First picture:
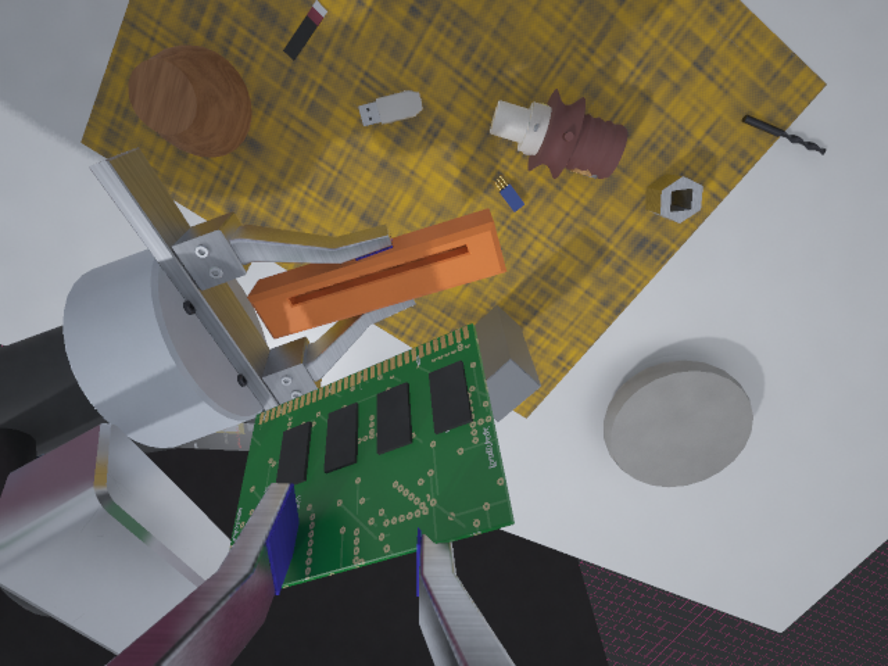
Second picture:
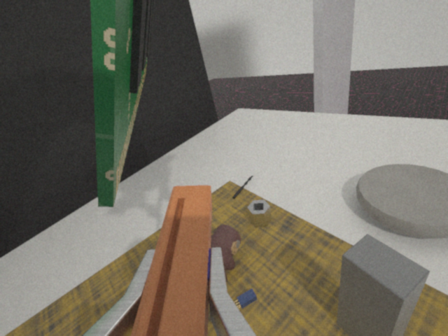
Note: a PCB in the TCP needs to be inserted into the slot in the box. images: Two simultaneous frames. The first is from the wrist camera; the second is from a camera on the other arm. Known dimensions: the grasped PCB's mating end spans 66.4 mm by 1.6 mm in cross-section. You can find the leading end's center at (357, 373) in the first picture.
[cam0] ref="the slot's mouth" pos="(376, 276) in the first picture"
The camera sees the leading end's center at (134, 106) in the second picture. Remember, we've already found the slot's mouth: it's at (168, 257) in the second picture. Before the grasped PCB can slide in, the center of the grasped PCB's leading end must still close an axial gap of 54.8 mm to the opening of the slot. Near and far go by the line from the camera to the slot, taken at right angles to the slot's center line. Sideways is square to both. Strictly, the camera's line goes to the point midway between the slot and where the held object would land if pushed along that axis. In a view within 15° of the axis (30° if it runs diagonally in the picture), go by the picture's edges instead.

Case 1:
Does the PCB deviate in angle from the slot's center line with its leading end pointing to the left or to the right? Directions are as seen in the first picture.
Left

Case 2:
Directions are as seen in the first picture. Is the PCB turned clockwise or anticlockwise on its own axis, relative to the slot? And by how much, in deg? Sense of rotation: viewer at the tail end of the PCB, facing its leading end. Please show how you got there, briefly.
Across its leading end, its midline runs from (261, 414) to (469, 326)
Matched to the slot, that would run from (245, 402) to (477, 342)
So it's rolled about 12° anticlockwise
So: Anticlockwise, 12°

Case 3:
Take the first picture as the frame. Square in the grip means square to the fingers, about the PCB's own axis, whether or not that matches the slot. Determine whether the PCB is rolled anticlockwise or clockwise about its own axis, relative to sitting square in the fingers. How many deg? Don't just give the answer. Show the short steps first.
Across its leading end, its midline runs from (261, 414) to (469, 326)
Square in the fingers, that would run from (227, 383) to (480, 364)
So it's rolled about 29° anticlockwise
So: Anticlockwise, 29°

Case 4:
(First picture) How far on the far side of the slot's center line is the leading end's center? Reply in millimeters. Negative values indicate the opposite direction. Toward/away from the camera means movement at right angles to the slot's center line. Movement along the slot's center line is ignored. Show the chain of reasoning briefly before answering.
The first picture: leading end at (357, 373), slot at (376, 276)
The second picture: leading end at (134, 106), slot at (168, 257)
Let g be the gap along the axis, d the offset away from the first picture's camera, and s the offset to the right in the first picture
s ≈ -0.3 mm
In the first picture it looks 25.3 mm out along the axis: 0.46 g + 0.89 d = 25.3
In the second picture it looks 34.2 mm out along the axis: 0.63 g - 0.61 d + 0.48 s = 34.2
Solving: g = 54.7 mm, d = 0.2 mm
So: 0.2

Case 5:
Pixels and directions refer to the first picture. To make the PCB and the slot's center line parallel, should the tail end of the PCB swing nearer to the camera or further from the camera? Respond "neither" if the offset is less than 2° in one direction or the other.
Nearer

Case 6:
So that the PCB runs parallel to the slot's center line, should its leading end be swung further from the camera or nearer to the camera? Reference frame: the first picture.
Further
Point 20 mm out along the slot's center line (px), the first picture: (371, 304)
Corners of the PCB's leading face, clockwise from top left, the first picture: (259, 412), (467, 324), (470, 328), (263, 415)
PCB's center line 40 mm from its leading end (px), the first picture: (352, 538)
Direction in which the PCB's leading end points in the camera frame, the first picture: [-0.11, -0.74, 0.66]
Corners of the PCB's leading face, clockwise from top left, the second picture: (140, 73), (145, 74), (115, 201), (100, 200)
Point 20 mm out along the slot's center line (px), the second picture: (159, 215)
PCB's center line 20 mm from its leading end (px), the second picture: (139, 6)
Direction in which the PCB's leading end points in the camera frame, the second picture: [-0.25, 0.83, 0.50]
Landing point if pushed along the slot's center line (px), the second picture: (168, 258)
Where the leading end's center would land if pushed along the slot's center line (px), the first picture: (375, 276)

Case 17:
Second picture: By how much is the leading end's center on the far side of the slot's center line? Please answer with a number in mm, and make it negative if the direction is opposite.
-0.4

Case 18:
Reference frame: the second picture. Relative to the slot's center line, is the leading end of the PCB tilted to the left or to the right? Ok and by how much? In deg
Left, 14°

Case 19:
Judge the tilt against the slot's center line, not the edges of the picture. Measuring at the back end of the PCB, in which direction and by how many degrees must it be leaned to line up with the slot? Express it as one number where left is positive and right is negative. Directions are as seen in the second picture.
+14°

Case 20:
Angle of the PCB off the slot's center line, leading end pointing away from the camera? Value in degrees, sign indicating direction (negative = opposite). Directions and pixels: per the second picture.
7
